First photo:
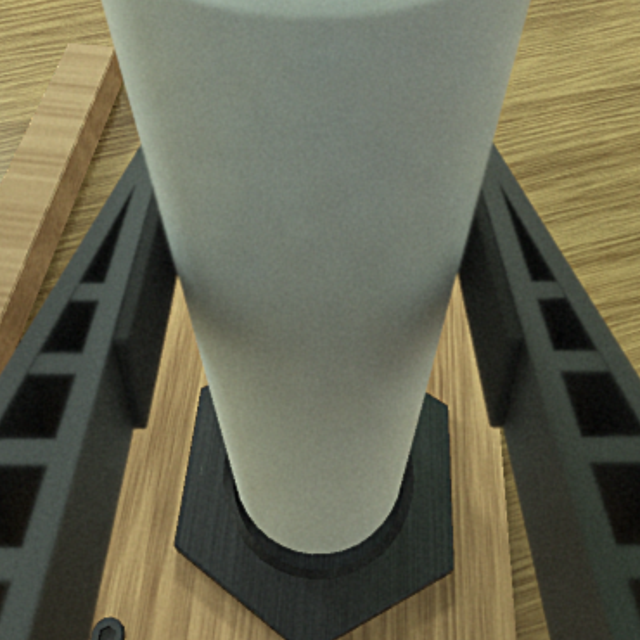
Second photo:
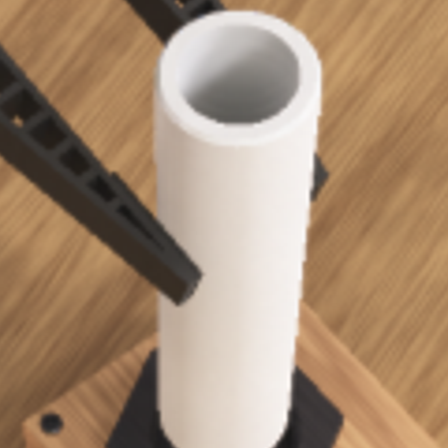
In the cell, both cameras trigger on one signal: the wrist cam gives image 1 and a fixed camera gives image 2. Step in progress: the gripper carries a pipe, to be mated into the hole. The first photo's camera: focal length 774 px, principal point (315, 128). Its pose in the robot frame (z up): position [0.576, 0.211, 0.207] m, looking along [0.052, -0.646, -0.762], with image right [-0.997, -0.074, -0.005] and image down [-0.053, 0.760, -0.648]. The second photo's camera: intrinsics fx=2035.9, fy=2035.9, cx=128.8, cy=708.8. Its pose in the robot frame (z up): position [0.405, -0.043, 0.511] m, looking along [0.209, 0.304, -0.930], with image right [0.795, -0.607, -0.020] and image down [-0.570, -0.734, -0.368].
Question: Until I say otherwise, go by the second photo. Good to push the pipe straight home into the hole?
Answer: Yes. It's lined up and straight, so slide it straight in.
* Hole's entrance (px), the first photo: (318, 471)
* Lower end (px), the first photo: (318, 460)
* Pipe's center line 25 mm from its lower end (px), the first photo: (318, 414)
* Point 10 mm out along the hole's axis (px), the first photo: (318, 455)
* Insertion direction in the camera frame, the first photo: [0.01, 0.65, 0.76]
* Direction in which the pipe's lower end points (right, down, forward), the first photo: [0.00, 0.65, 0.76]
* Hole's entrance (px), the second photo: (225, 430)
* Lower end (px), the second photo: (223, 409)
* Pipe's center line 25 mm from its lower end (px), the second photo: (225, 358)
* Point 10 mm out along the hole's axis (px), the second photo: (226, 411)
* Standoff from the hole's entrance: 10 mm
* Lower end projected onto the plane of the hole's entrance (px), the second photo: (222, 428)
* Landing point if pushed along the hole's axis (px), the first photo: (318, 475)
